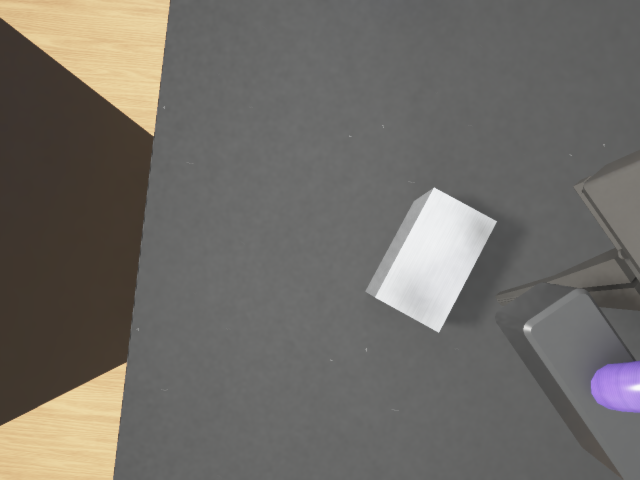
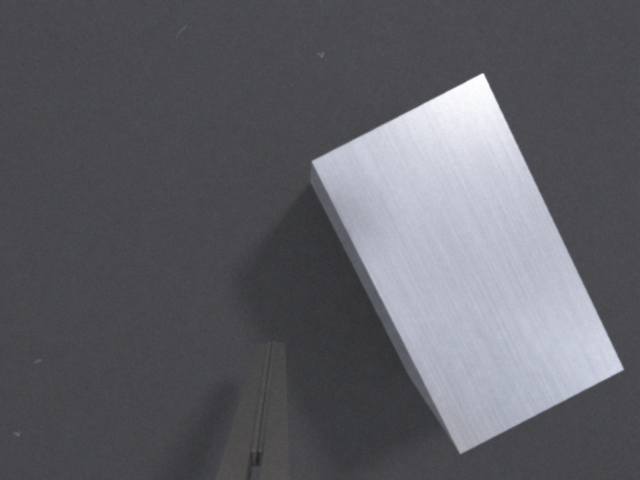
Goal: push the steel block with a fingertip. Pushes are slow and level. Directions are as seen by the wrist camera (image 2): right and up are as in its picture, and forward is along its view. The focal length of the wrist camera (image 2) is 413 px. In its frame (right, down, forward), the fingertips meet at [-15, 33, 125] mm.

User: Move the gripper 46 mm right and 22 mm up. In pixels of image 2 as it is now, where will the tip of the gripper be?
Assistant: [422, 275]

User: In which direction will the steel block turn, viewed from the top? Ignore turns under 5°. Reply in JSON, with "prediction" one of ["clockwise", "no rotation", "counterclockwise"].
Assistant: {"prediction": "no rotation"}
